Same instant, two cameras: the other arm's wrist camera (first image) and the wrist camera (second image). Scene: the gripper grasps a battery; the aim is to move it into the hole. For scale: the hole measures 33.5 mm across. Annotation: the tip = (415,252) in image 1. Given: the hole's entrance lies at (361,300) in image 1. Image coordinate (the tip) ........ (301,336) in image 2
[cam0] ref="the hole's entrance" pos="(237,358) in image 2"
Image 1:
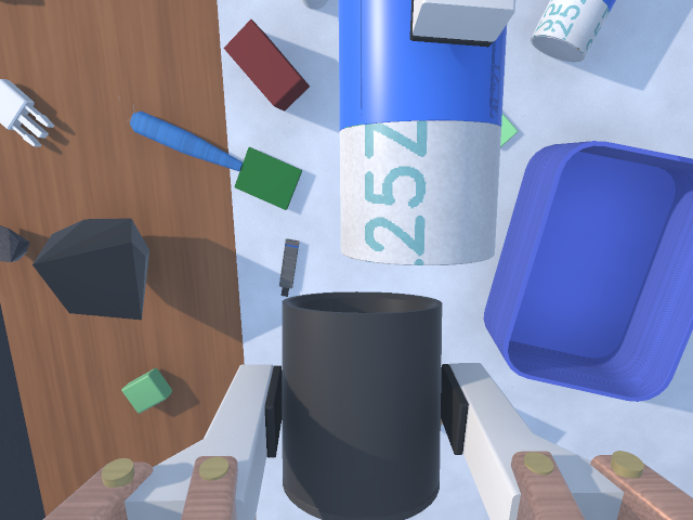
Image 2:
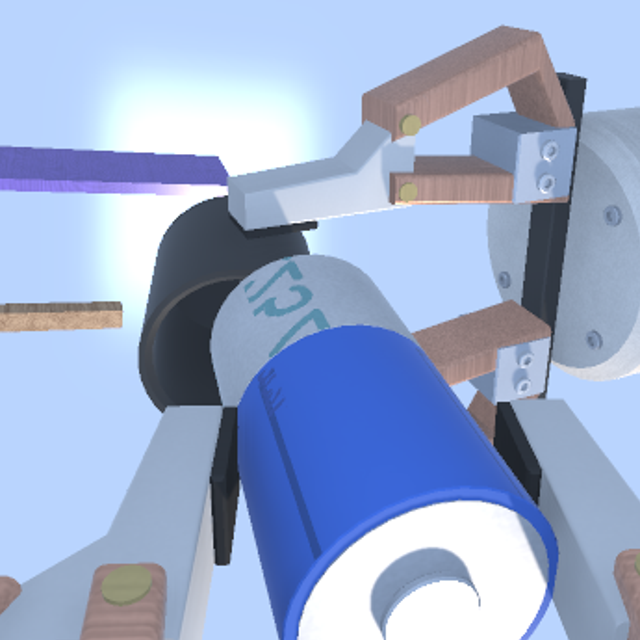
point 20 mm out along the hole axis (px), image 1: (362,219)
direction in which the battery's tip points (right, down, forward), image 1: [0.01, 0.98, 0.18]
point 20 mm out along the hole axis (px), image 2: (240,417)
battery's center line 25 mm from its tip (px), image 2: (339,417)
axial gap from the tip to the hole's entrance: 12 mm
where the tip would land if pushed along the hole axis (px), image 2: (295,305)
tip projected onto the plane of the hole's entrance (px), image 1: (415,307)
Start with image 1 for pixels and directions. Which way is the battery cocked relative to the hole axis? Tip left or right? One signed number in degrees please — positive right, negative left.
-0.1
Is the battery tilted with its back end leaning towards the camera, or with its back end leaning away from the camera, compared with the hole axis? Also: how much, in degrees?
7.7 degrees towards
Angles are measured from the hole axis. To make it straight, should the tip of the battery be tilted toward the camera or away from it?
The tip should be tilted 7.7° toward the camera.
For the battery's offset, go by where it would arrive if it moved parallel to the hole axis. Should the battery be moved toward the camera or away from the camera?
away from the camera
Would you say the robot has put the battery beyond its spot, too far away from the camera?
No
